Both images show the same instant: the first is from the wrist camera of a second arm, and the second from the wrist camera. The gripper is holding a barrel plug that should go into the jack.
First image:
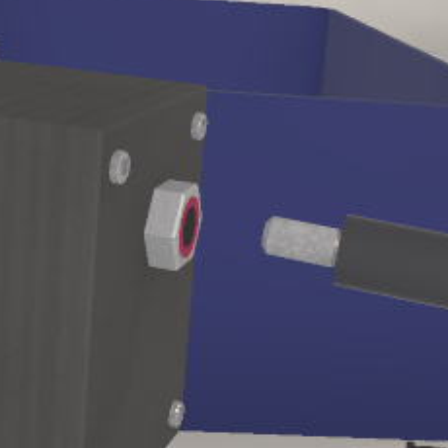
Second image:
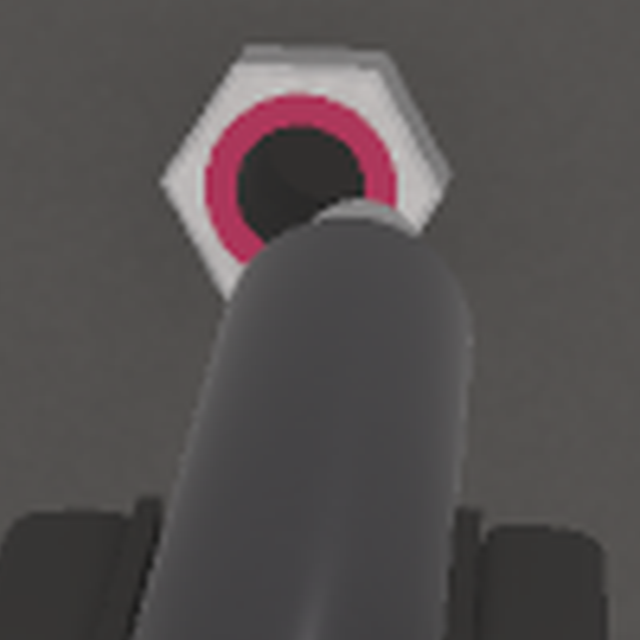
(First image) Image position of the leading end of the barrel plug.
[265, 233]

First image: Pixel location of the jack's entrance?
[189, 227]

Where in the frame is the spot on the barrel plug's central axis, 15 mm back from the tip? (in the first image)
[369, 255]

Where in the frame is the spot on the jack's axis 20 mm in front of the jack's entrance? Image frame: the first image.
[327, 249]

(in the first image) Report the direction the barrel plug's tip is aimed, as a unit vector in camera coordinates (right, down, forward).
[-0.95, -0.18, 0.24]

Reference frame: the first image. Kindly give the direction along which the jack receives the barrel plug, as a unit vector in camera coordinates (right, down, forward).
[-0.94, -0.14, 0.30]

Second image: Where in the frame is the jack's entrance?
[300, 189]

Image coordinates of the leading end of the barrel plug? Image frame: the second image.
[362, 255]

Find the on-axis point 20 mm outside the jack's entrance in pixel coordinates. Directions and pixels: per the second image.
[240, 301]

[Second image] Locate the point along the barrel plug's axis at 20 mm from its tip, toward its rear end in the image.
[333, 413]

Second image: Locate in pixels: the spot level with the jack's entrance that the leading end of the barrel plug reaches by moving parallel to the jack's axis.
[386, 200]

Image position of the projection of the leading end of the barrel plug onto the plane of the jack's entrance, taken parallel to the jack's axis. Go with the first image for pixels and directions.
[197, 222]

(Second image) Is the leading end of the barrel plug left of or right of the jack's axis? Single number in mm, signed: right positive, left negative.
+3.9

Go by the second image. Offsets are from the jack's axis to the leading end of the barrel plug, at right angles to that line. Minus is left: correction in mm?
-3.9 mm

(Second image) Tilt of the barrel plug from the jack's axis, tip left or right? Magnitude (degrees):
3 deg left

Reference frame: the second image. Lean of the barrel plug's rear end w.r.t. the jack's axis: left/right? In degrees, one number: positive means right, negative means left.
+3

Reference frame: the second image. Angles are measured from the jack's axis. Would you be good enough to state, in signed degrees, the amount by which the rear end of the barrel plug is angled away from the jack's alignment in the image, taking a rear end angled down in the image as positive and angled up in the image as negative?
+3°

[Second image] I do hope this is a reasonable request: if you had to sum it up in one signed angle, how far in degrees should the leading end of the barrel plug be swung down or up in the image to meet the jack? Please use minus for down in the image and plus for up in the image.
-3°
